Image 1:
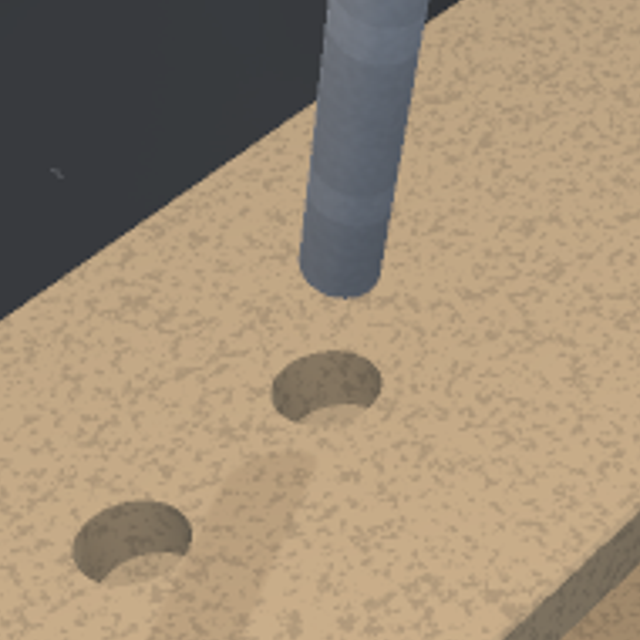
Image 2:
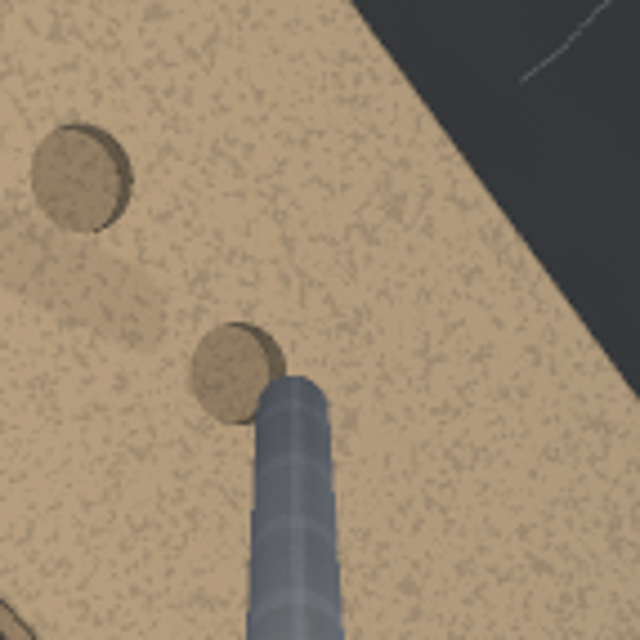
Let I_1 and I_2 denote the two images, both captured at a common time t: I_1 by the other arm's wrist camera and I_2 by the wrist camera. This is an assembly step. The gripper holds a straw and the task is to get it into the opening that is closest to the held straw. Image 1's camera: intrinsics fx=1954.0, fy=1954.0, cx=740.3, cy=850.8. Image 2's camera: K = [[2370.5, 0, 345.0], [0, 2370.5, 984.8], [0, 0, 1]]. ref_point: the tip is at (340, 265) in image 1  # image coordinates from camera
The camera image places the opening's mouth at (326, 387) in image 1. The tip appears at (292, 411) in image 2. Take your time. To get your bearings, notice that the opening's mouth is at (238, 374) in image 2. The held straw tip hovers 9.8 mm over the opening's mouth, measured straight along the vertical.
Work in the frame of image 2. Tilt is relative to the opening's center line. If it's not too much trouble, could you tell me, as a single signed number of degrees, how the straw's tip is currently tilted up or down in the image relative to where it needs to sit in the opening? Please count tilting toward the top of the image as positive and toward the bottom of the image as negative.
+14°
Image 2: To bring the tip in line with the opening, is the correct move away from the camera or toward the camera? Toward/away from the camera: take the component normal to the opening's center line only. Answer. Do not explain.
toward
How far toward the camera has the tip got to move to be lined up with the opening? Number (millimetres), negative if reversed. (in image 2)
2.0
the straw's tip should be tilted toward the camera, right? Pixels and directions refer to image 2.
yes
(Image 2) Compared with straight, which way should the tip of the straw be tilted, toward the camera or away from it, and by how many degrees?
Toward the camera, 17°
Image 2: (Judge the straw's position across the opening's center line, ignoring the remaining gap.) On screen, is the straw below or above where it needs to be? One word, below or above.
below
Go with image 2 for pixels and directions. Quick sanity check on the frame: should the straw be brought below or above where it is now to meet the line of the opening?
Above
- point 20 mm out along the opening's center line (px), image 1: (273, 172)
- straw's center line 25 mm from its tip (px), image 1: (375, 24)
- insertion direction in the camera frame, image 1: [0.02, 0.58, 0.81]
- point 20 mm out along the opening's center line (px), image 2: (305, 372)
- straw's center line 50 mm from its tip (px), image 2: (294, 599)
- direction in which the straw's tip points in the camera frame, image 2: [-0.02, -0.46, 0.89]
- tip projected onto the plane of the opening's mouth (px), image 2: (260, 410)
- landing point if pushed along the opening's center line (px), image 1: (362, 365)
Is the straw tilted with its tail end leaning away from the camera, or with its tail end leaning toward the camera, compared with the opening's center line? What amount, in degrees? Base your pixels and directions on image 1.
toward, 17 degrees
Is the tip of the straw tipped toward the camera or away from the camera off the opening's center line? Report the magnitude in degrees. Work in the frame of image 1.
away, 17 degrees
